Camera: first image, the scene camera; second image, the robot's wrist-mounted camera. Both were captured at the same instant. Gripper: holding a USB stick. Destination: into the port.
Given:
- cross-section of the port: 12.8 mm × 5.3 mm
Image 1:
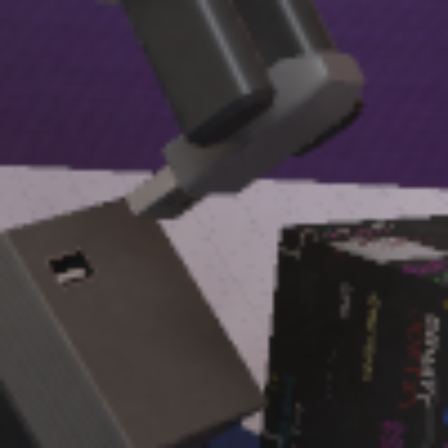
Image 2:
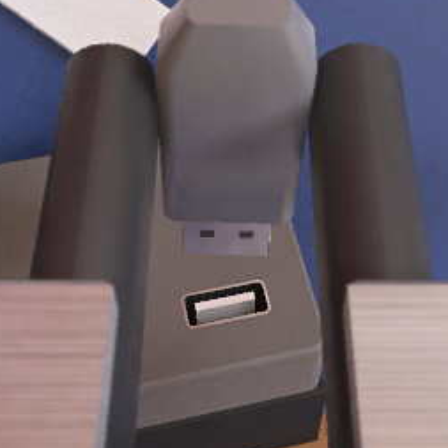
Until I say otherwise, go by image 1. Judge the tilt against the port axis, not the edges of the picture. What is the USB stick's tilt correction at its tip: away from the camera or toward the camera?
The tip needs 2.4° toward the camera.

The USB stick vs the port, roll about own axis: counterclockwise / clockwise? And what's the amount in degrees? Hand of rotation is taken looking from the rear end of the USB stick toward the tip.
12.7° clockwise

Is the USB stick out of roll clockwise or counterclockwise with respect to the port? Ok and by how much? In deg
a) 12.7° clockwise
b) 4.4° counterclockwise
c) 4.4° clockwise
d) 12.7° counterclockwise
a

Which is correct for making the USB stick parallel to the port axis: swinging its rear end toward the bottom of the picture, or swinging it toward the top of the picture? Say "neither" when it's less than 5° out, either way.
neither

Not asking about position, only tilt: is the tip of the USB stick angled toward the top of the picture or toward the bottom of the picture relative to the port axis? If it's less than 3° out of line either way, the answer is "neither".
neither
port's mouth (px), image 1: (71, 268)
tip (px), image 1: (150, 208)
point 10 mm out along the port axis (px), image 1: (112, 240)
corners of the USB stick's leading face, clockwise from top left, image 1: (123, 196), (165, 198), (175, 220), (134, 218)
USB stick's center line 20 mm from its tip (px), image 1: (231, 148)
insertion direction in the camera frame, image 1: [-0.63, 0.50, 0.59]
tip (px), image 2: (225, 241)
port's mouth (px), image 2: (226, 303)
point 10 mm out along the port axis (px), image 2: (225, 272)
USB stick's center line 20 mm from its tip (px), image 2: (230, 156)
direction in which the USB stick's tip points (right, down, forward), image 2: [-0.05, 0.65, 0.76]
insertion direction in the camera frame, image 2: [0.00, 0.65, 0.76]
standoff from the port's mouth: 19.8 mm
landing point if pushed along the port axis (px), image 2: (227, 307)
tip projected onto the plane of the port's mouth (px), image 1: (69, 264)

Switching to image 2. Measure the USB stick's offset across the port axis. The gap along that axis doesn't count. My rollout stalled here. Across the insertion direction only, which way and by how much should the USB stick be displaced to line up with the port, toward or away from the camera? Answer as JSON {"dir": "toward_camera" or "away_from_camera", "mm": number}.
{"dir": "away_from_camera", "mm": 0.7}

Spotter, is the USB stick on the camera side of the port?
Yes

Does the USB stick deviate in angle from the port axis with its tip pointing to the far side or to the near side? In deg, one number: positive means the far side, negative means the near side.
0.2
